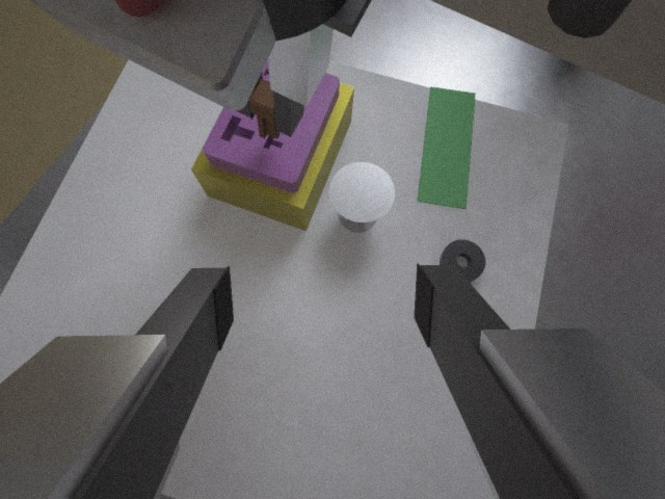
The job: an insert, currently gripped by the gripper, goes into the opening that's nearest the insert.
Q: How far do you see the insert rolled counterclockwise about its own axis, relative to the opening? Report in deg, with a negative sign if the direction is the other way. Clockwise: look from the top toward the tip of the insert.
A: -5
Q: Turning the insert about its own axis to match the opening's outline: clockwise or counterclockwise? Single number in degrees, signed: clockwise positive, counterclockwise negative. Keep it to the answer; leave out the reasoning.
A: -5
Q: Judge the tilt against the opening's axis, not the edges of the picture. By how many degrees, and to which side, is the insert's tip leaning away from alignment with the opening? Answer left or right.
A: 3 degrees, left
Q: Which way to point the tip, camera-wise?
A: Toward the camera.
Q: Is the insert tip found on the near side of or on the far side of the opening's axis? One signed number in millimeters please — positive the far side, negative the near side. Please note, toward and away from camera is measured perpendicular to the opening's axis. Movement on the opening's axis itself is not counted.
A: 0
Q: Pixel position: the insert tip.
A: (271, 133)
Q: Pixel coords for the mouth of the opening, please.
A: (274, 142)
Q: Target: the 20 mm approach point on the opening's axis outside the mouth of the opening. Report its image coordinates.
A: (270, 127)
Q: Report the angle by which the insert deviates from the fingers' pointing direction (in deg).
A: 0
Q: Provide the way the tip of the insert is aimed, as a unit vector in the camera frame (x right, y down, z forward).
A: [-0.09, 0.23, 0.97]
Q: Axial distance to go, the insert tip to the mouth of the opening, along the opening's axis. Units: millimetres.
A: 12 mm
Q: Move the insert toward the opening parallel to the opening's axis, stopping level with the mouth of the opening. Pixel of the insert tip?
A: (273, 142)
